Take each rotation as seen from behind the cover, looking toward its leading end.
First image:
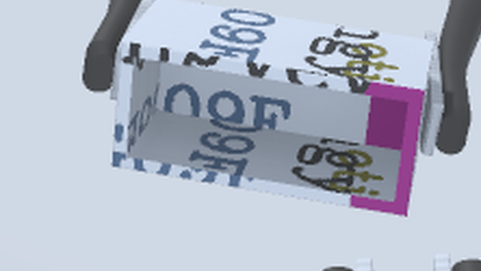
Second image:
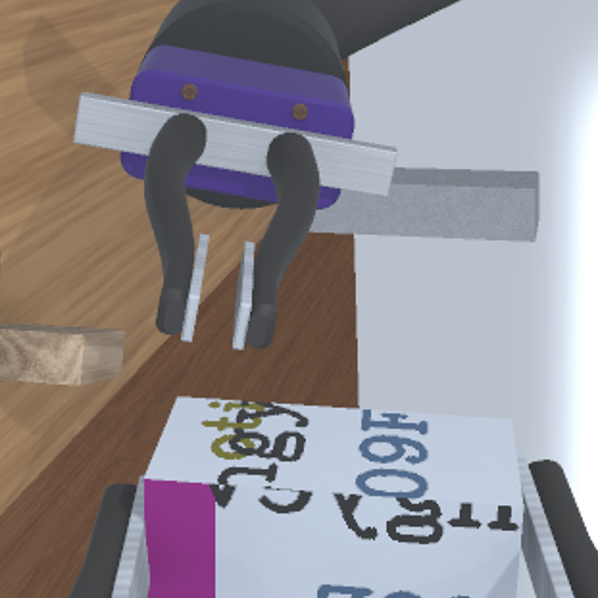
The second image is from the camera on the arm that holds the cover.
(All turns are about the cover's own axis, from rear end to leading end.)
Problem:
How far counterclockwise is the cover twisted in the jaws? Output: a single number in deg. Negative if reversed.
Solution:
-4
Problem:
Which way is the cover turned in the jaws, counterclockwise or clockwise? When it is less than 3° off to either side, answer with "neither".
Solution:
clockwise
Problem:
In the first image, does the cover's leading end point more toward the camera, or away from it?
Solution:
toward
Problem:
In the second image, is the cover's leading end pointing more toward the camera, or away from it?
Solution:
away
